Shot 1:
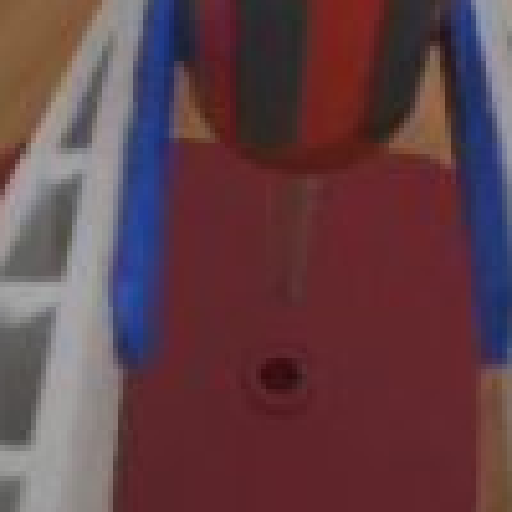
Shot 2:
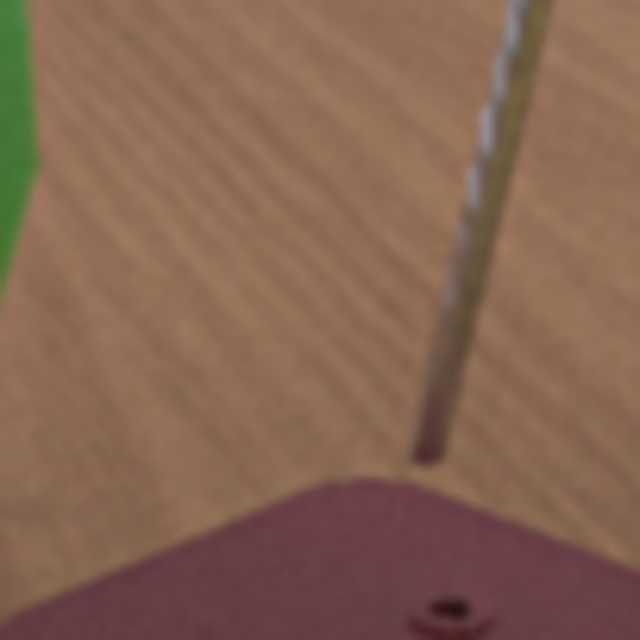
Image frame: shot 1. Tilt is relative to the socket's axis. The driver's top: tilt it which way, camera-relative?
Away from the camera.

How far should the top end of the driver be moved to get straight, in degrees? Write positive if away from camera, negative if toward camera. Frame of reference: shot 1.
+11°

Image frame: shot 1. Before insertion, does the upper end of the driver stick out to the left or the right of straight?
right

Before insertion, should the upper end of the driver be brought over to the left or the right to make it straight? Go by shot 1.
left

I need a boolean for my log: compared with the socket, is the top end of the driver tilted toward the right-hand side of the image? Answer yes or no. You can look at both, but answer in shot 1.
yes

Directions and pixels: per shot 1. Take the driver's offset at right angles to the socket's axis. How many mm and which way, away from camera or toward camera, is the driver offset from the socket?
5.1 mm away from the camera.

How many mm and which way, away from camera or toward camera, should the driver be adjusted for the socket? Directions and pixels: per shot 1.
5.1 mm toward the camera.
